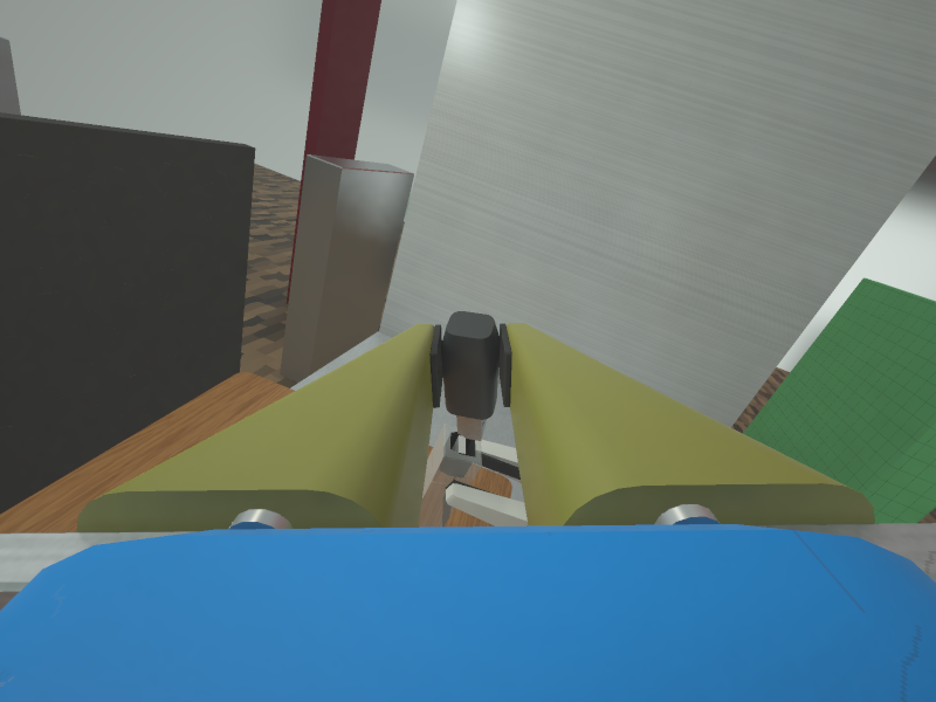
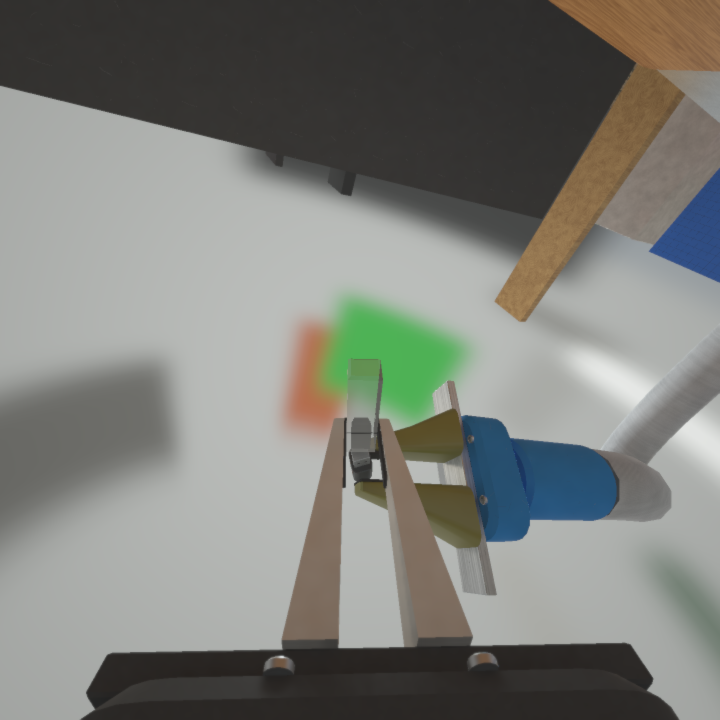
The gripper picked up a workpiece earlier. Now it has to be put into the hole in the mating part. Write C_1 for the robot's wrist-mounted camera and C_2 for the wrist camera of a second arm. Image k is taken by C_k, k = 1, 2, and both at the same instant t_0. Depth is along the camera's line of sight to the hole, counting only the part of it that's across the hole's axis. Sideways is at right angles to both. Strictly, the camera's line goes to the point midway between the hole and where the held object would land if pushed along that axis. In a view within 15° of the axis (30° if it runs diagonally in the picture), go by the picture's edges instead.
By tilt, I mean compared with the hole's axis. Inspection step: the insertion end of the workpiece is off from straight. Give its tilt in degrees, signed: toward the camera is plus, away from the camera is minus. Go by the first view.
-11°
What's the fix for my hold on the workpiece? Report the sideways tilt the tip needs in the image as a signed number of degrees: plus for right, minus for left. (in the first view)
-16°
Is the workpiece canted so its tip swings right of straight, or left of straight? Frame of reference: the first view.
Right
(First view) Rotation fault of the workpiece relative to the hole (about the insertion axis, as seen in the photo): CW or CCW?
CW
